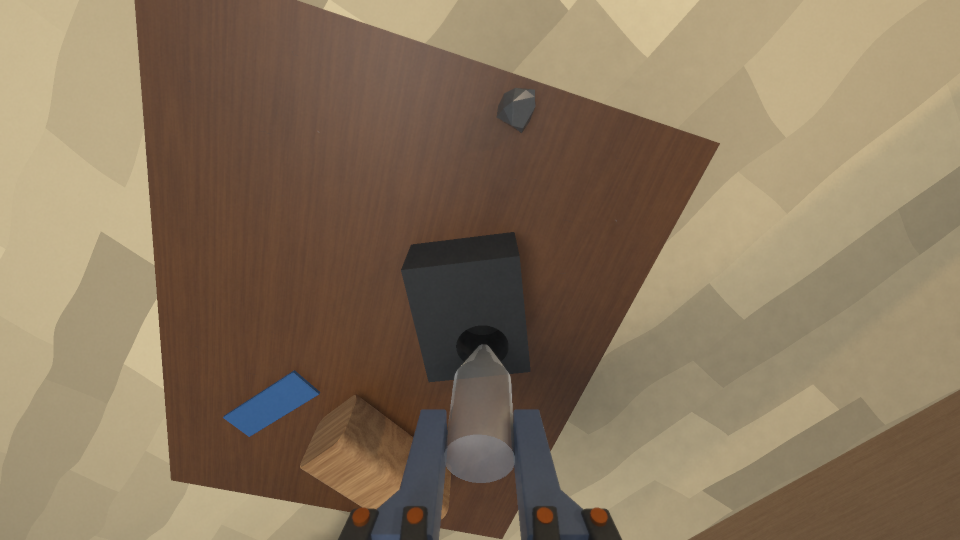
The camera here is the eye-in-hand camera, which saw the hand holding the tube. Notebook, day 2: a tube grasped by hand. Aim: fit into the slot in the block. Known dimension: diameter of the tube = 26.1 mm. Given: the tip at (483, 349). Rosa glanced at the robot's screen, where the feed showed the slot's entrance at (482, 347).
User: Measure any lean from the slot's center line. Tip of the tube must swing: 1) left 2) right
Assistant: 1
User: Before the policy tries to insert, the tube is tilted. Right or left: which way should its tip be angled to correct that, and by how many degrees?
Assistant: Left, 2 degrees
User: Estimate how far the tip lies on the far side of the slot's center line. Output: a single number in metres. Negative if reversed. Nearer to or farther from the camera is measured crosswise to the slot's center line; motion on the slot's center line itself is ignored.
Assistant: +0.0012
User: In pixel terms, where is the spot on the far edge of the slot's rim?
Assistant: (482, 367)
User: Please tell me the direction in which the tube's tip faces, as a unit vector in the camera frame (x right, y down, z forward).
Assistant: [0.03, -0.45, 0.89]
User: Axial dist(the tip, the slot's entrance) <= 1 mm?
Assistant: Yes
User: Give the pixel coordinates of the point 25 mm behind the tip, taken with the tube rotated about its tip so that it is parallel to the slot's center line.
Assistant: (484, 384)
